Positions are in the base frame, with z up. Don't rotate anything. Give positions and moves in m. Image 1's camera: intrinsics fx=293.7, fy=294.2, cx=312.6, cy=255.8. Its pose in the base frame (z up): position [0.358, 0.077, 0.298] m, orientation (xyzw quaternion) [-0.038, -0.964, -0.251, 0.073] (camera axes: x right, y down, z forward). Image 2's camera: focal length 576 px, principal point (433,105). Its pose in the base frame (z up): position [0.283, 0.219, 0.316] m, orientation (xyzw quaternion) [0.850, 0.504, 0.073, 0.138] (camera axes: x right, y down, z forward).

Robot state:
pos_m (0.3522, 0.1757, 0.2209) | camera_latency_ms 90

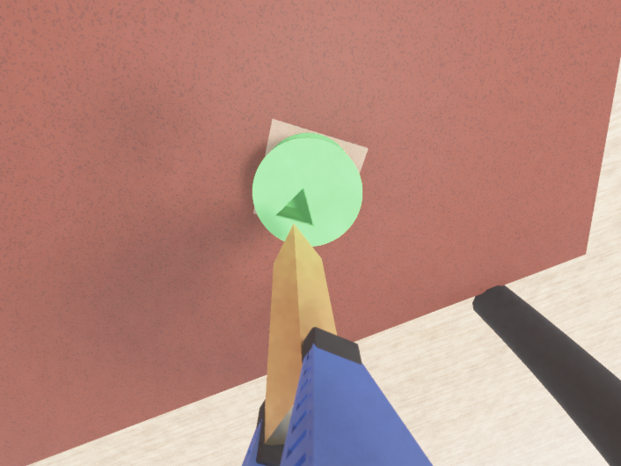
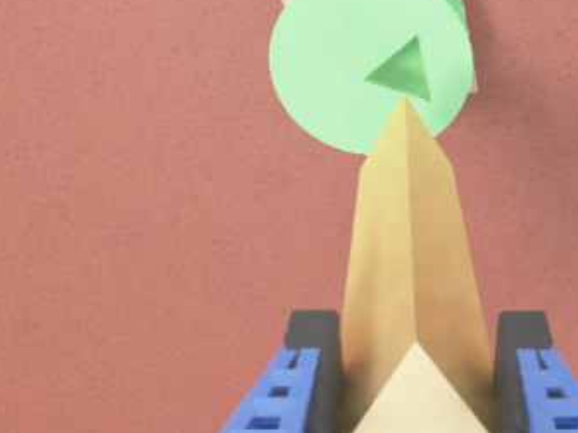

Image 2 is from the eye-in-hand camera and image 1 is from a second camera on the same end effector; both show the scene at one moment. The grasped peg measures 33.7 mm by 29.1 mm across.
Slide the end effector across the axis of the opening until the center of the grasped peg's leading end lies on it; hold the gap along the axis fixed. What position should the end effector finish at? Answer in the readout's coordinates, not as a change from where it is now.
(0.3541, 0.1711, 0.2204)

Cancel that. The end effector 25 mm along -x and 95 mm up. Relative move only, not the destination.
(-0.0250, 0.0000, 0.0950)
